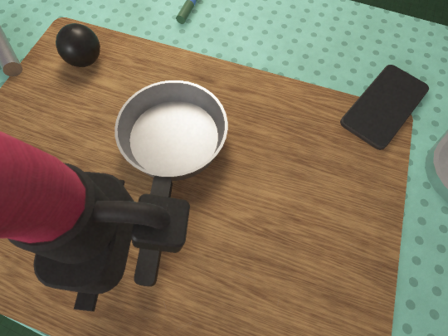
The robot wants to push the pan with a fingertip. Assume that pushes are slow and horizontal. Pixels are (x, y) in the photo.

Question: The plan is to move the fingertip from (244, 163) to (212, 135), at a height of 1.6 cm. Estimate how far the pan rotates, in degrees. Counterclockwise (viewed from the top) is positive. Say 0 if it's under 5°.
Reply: 15
